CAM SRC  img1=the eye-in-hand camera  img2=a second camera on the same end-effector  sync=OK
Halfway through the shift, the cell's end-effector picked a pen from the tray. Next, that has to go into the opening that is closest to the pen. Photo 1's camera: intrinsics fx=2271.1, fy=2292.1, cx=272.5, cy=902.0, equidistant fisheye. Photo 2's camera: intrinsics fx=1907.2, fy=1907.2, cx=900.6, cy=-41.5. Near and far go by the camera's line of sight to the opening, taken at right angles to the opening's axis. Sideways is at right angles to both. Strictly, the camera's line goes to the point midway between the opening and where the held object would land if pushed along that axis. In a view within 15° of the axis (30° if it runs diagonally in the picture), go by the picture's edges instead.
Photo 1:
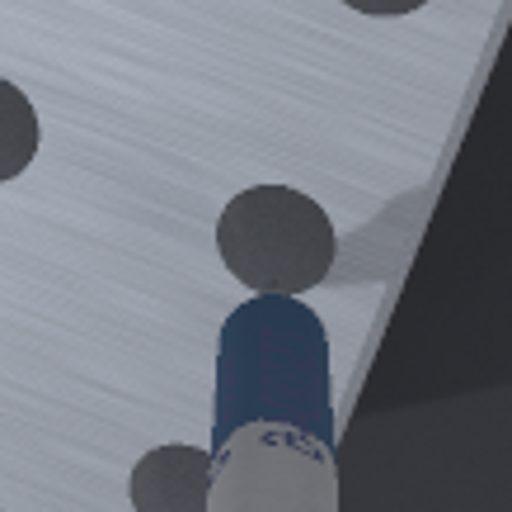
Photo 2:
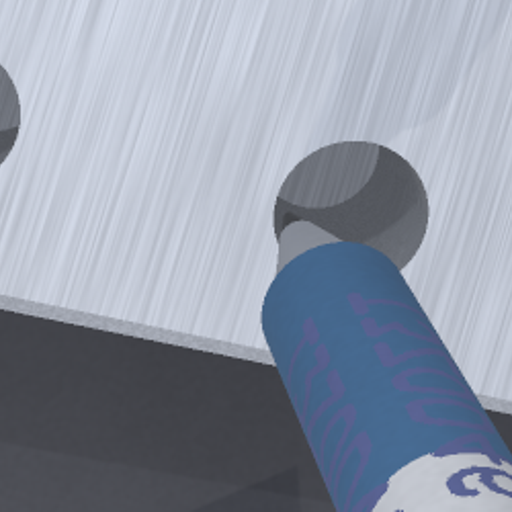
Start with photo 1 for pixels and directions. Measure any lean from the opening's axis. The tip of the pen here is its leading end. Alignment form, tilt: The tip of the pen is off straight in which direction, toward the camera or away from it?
The tip is off straight by 12° away from the camera.
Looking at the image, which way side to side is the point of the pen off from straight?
Left
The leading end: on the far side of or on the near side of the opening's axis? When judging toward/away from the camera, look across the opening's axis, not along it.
far side
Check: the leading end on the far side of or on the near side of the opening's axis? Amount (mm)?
far side, 4.3 mm
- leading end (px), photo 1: [272, 286]
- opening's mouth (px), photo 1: [275, 240]
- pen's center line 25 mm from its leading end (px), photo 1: [272, 372]
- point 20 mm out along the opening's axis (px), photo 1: [227, 327]
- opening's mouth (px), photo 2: [352, 215]
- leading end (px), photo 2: [289, 218]
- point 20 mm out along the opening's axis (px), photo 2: [374, 259]
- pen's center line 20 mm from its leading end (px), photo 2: [340, 319]
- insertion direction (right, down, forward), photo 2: [-0.35, -0.02, 0.94]
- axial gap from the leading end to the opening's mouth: 0.3 mm
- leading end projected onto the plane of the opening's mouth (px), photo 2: [289, 217]
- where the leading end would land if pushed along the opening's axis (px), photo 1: [273, 285]
